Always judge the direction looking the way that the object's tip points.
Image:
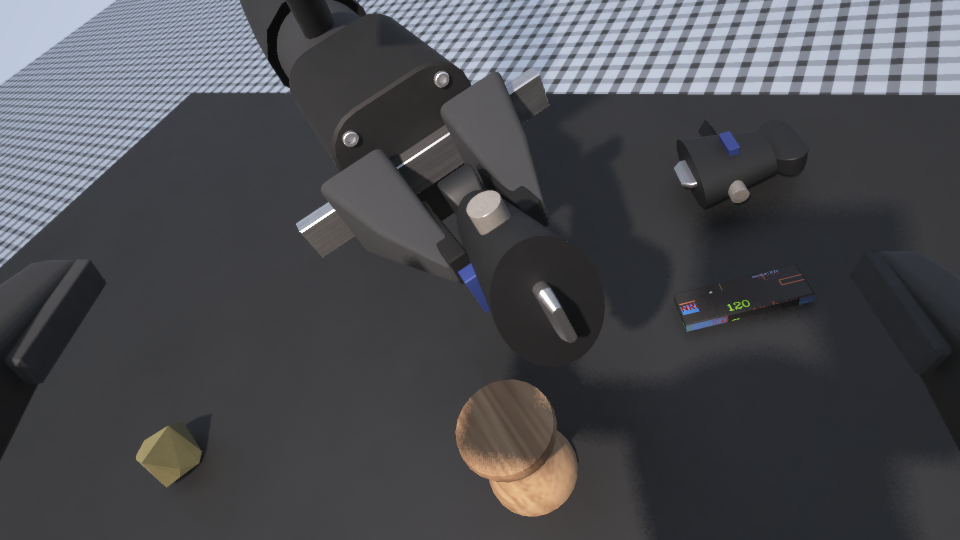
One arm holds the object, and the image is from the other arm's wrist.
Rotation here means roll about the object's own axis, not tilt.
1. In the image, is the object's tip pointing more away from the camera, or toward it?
Toward
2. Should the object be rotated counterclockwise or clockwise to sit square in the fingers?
Counterclockwise
